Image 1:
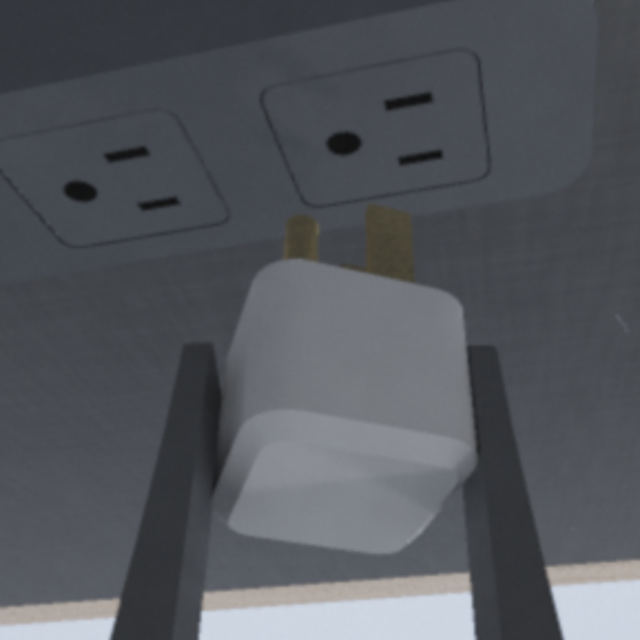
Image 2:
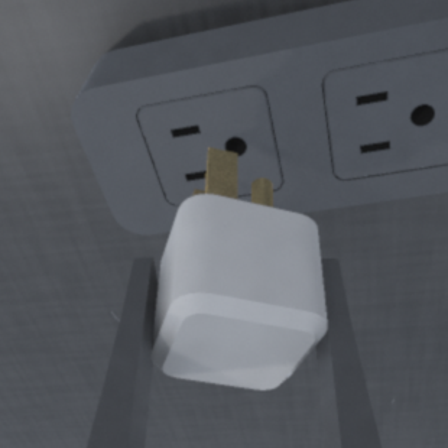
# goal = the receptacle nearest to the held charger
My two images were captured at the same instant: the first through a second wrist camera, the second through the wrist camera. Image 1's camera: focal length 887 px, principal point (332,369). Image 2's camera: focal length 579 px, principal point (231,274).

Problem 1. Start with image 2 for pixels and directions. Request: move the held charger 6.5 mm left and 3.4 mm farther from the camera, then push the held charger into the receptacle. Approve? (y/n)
No. Swing the held charger's rear end 4° left and 10° closer to the camera, pivoting on its tip. Roll it 30° counterclockwise, as seen from its rear end. Then make that move, and slide it straight in.
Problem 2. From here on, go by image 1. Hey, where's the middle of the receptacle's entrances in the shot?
(381,136)
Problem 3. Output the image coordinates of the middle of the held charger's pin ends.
(340,232)
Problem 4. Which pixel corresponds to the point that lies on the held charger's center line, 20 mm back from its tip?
(339,338)
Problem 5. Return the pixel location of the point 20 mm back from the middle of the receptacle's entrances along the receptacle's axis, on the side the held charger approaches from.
(389,244)
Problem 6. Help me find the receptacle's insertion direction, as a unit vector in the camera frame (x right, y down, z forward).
[-0.03, -0.89, 0.45]
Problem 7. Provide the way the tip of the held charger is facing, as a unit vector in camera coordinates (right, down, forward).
[0.01, -0.80, 0.60]
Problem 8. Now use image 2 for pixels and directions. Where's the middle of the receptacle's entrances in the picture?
(212,150)
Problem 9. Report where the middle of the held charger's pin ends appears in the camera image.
(236,178)
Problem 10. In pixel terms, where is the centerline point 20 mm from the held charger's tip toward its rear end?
(236,247)
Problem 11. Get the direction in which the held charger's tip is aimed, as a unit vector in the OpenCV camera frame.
[0.01, -0.80, 0.60]
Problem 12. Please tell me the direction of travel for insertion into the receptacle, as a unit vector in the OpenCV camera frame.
[0.06, -0.68, 0.73]
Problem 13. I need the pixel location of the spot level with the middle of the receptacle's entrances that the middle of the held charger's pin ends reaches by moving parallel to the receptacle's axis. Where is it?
(240,142)
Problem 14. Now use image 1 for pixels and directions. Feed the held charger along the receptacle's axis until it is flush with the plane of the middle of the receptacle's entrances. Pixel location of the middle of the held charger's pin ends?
(336,149)
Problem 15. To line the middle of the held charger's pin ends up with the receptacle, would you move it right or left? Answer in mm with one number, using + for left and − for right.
-7.0
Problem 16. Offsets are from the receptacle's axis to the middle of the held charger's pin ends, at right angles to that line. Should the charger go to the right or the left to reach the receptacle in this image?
The right
